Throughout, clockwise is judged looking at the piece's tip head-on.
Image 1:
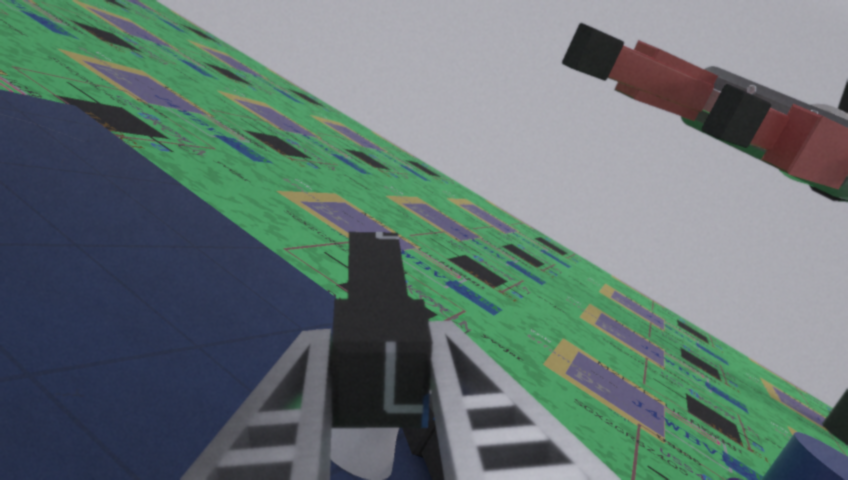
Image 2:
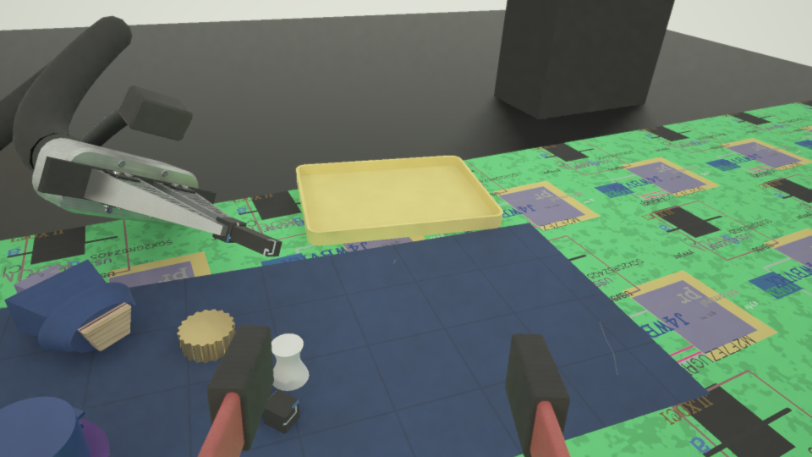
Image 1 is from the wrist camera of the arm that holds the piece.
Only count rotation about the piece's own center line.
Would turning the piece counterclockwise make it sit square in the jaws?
No
